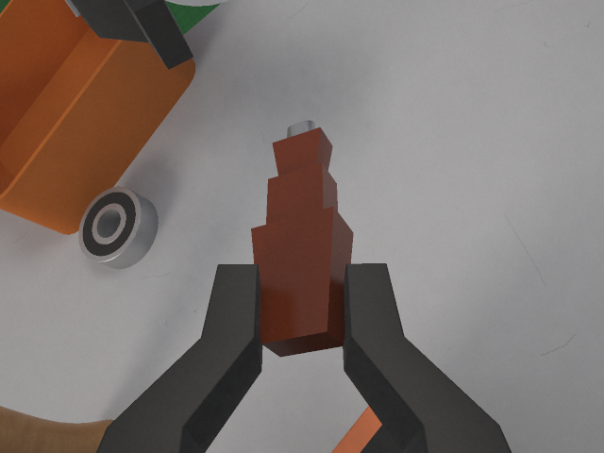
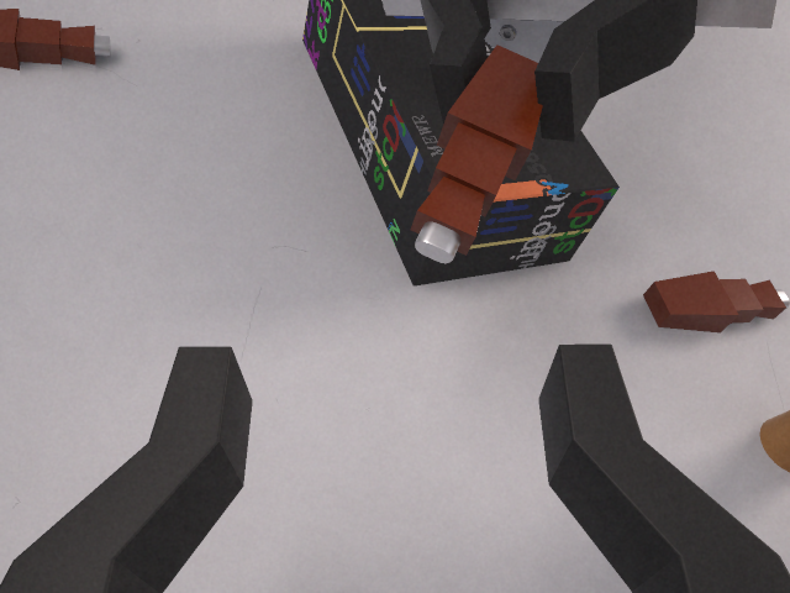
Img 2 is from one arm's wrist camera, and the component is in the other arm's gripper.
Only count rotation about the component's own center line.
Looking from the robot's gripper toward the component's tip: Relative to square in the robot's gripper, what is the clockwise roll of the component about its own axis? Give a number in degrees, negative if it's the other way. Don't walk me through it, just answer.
-25
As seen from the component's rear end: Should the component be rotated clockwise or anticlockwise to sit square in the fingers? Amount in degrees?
25 degrees clockwise
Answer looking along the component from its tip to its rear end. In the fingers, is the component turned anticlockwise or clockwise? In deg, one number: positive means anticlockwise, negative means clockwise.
-25
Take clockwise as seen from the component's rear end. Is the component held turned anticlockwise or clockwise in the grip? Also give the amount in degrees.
25 degrees anticlockwise
